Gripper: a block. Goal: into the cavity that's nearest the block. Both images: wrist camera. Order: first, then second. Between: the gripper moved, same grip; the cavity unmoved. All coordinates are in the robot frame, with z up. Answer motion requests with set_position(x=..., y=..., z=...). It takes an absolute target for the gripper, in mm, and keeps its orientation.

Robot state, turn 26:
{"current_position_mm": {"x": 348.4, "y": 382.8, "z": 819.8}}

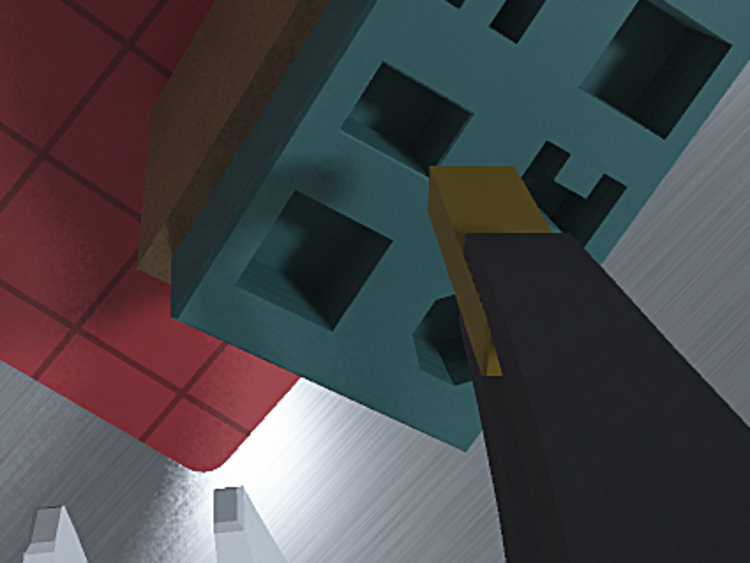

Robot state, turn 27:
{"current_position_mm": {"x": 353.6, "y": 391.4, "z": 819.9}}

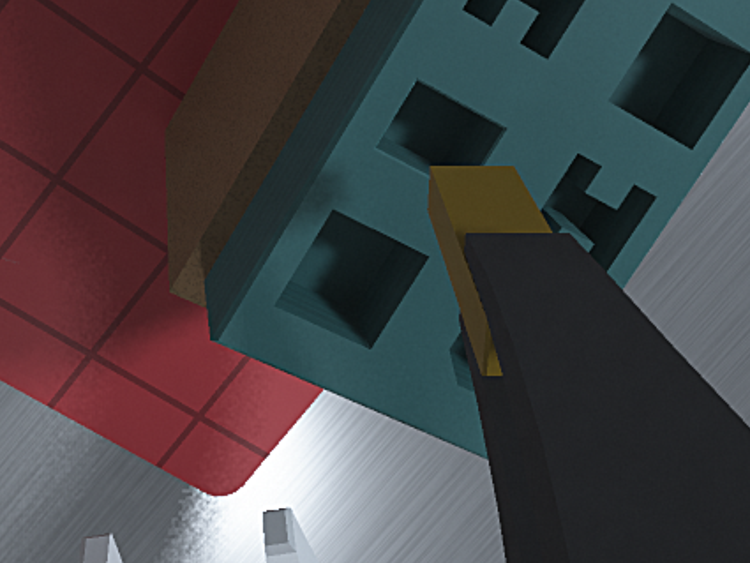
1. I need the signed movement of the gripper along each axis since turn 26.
{"x": 5.2, "y": 8.6, "z": 0.1}
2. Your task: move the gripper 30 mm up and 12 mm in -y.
set_position(x=353.6, y=379.4, z=849.9)
